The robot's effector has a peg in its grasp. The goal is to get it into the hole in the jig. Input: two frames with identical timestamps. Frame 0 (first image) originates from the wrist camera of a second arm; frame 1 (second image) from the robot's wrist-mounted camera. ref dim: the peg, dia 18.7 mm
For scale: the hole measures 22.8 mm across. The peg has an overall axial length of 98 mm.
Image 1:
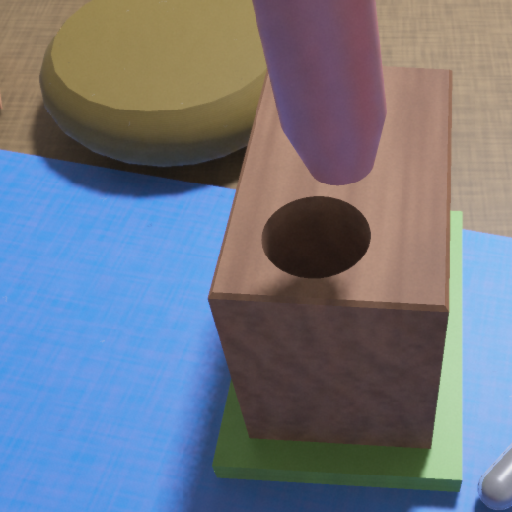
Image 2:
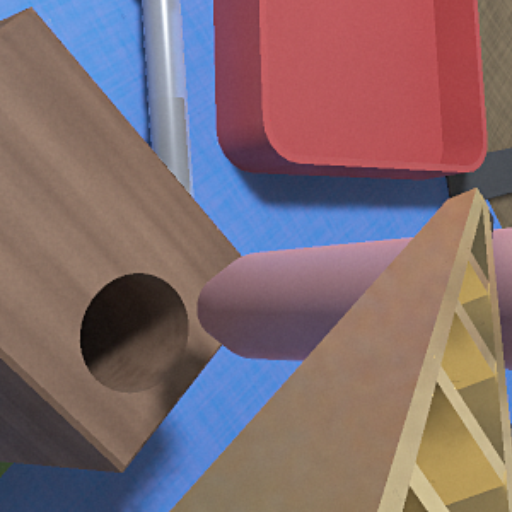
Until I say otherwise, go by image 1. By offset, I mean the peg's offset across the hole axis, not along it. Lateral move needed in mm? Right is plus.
-6 mm

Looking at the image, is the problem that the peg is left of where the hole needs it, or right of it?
It's right of it.

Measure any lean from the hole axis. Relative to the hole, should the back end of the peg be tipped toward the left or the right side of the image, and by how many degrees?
Toward the right side, 5 degrees

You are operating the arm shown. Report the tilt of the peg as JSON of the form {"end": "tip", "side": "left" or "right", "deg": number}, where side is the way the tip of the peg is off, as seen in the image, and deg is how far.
{"end": "tip", "side": "right", "deg": 5}

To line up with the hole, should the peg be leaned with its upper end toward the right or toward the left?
Its upper end should be leaned toward the right.

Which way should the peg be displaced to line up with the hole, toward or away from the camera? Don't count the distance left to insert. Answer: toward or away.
away

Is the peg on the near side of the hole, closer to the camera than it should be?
Yes

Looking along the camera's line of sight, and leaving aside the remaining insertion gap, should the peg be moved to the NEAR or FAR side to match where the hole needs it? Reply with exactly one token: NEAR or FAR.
FAR

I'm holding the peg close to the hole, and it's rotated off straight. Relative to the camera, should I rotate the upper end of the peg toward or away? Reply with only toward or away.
toward

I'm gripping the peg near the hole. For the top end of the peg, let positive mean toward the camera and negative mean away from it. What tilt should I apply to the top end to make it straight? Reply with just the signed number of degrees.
4
